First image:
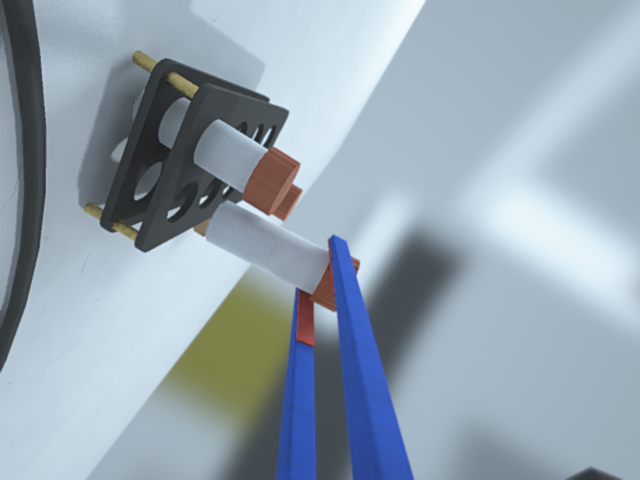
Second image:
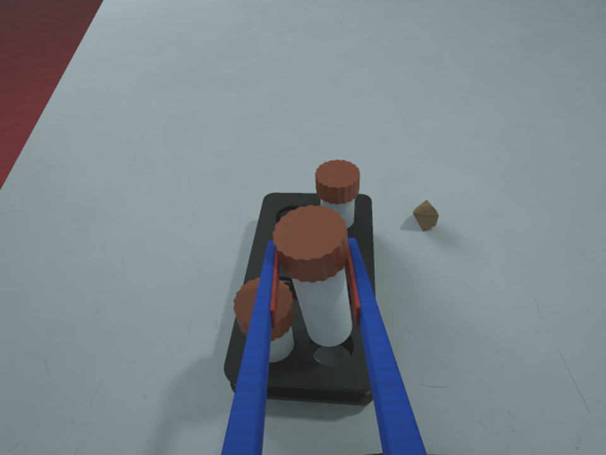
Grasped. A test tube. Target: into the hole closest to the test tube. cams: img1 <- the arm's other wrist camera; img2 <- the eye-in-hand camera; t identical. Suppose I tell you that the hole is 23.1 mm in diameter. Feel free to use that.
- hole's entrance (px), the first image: (183, 202)
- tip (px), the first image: (216, 220)
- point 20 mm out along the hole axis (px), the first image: (220, 224)
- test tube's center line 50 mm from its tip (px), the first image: (310, 267)
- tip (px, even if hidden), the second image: (329, 326)
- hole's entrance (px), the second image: (331, 344)
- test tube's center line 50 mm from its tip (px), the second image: (316, 263)
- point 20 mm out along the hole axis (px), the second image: (331, 324)
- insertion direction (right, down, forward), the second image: [0.06, 0.69, 0.72]
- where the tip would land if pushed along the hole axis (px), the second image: (330, 344)
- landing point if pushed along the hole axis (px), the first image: (184, 200)
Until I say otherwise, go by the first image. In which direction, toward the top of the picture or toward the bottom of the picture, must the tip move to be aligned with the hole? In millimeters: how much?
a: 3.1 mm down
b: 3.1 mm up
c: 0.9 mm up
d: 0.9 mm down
d
